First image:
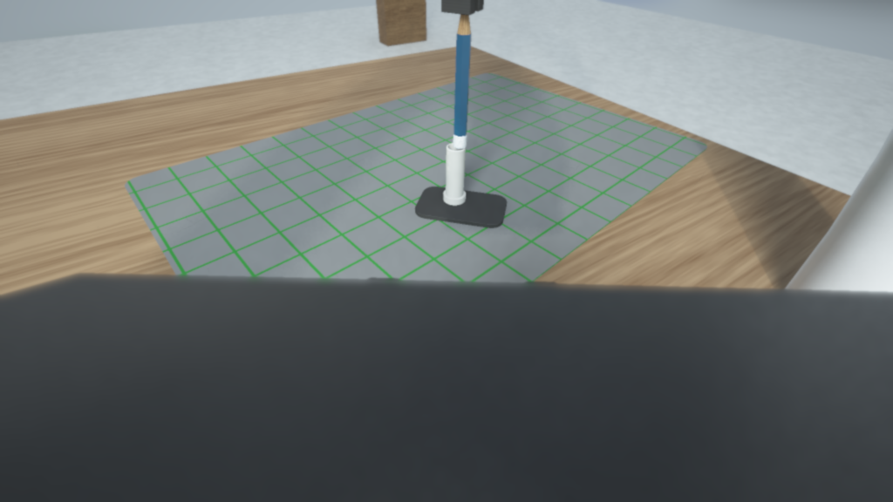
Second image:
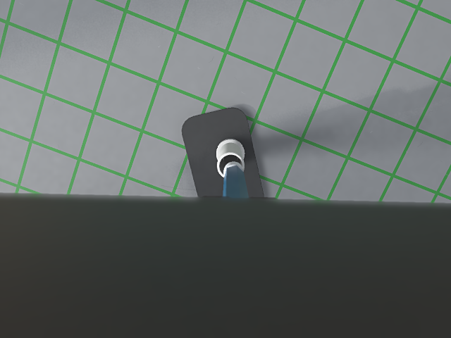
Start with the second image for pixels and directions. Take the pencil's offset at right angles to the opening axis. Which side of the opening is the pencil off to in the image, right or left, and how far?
Right, 1.5 mm

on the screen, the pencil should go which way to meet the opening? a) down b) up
b

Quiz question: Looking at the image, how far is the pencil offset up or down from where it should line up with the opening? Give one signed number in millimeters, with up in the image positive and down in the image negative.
-2.6 mm
